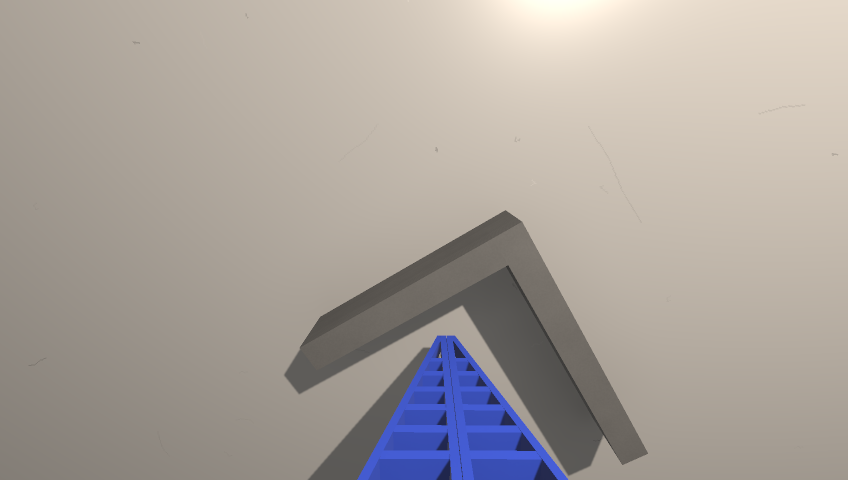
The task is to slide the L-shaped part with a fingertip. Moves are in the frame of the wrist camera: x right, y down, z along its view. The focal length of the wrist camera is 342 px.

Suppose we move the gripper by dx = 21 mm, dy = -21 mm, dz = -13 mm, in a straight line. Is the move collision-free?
Yes

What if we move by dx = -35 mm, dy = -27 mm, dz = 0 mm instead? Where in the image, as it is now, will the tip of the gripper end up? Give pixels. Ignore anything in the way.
(381, 290)

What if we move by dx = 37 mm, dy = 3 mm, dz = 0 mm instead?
(514, 345)
